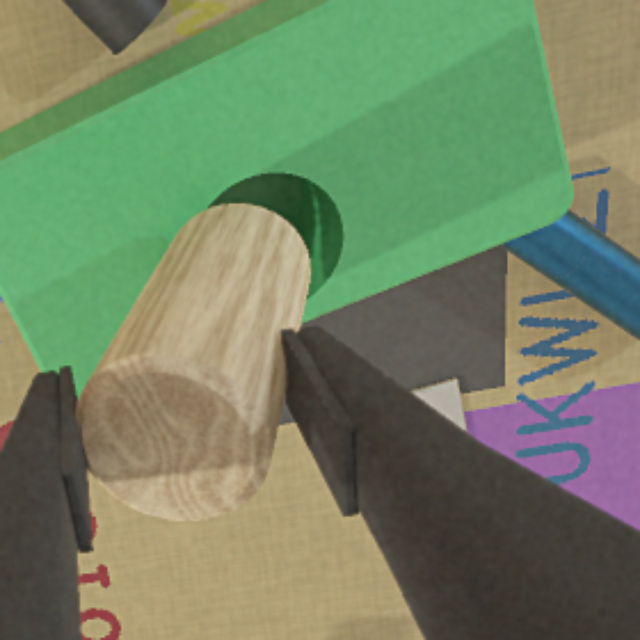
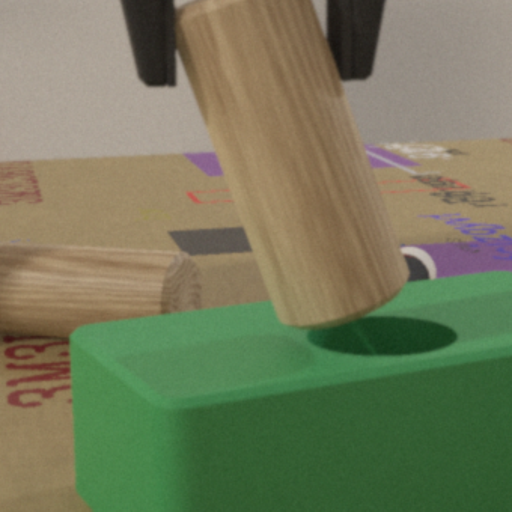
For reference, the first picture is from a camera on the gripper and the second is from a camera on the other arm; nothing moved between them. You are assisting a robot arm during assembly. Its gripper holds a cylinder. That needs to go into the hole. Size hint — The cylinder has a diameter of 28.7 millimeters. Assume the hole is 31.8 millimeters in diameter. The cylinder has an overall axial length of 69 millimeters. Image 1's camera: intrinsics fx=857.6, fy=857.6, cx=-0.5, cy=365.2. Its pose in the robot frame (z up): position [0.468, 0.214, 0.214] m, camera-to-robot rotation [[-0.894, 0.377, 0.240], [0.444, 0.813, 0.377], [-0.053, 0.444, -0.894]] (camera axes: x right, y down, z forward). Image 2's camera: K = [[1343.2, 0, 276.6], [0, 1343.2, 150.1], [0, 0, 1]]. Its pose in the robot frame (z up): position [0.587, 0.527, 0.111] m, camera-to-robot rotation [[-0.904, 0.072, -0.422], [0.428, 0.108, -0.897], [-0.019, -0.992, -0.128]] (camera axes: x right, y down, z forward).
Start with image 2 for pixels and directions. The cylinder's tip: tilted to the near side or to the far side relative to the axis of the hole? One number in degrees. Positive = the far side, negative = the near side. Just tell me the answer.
5
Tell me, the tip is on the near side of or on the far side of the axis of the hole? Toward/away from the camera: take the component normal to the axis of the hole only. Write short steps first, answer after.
Image 2: tip at (346, 303), hole at (381, 335)
Image 1: tip at (238, 267), hole at (267, 246)
Let g be the gap along the axis, d the offset away from image 2's camera, and s the offset to the right in image 2
s ≈ -7.2 mm
In image 2 it looks 6.6 mm out along the axis: 0.96 g + 0.26 d = 6.6
In image 1 it looks 0.2 mm out along the axis: 0.39 g - 0.69 d + 0.61 s = 0.2
Solving: g = 7.5 mm, d = -2.4 mm
So: near side
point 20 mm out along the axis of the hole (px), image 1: (290, 279)
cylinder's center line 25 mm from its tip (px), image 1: (217, 318)
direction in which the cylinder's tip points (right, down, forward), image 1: [0.37, -0.47, 0.80]
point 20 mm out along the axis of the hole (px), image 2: (380, 241)
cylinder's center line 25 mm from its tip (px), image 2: (306, 192)
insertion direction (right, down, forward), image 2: [0.02, 0.99, 0.13]
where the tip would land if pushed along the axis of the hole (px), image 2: (347, 338)
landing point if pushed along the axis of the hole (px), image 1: (231, 255)
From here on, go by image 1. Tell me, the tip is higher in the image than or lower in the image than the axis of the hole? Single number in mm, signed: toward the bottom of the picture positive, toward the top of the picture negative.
2.1
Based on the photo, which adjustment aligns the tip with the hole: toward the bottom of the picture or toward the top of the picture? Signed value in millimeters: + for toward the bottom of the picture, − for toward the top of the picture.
-2.1
